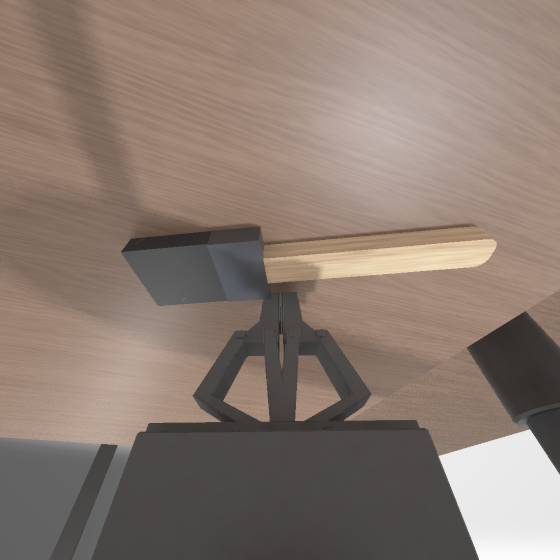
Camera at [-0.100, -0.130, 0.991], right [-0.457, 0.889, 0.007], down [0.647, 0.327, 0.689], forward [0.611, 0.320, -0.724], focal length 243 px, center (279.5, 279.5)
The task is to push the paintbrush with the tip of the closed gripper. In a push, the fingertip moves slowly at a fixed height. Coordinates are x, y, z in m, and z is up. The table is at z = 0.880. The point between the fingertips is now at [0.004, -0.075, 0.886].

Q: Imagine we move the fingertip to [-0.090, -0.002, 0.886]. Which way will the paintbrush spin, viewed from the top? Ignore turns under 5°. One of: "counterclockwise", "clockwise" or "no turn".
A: counterclockwise

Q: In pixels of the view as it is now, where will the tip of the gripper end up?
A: [493, 232]

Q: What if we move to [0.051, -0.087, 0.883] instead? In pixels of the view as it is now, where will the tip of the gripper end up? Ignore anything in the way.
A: [237, 329]

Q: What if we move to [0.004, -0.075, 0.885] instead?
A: [280, 297]
